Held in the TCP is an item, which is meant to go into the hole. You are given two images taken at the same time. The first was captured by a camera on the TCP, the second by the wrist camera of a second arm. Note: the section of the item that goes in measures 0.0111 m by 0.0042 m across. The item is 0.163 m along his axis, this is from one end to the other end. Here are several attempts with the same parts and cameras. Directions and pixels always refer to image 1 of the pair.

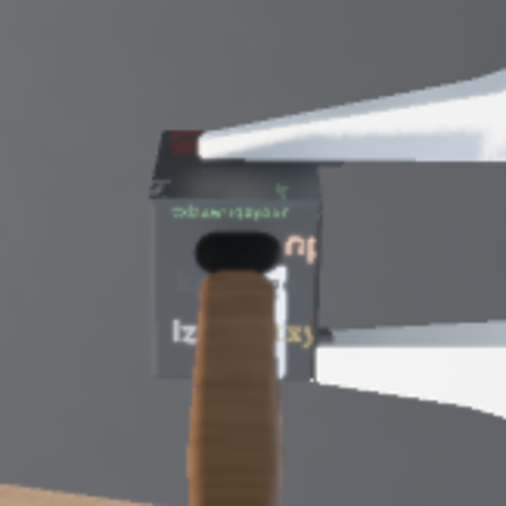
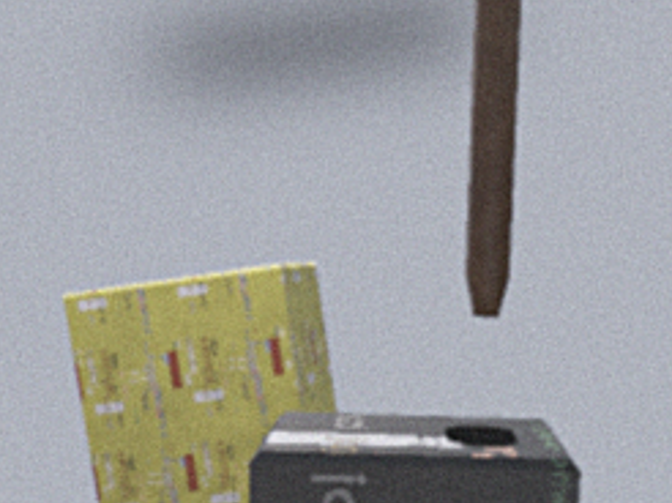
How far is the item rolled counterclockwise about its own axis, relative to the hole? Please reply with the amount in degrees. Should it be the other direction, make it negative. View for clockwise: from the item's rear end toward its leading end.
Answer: 0
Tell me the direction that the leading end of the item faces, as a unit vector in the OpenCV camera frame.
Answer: [0.00, -0.43, 0.90]

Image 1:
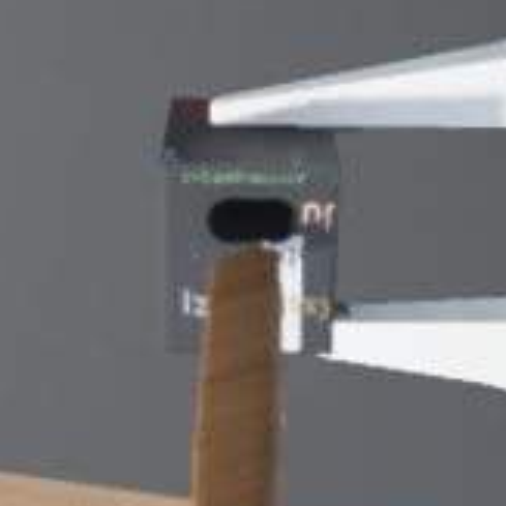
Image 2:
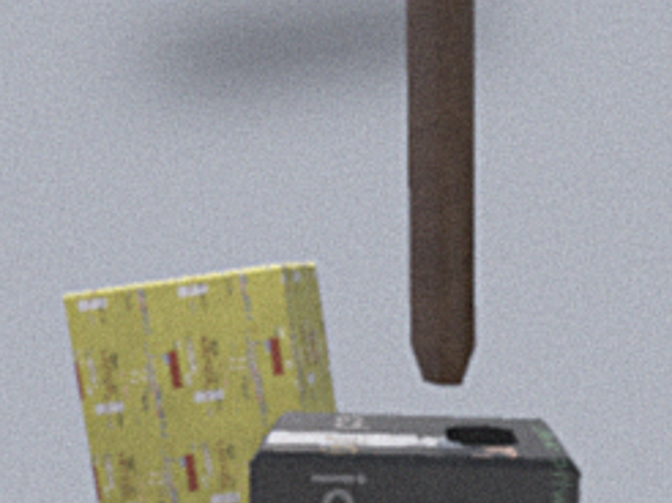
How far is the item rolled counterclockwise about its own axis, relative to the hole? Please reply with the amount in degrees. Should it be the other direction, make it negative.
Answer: 21
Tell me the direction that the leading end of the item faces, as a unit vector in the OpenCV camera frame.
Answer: [0.02, -0.46, 0.89]
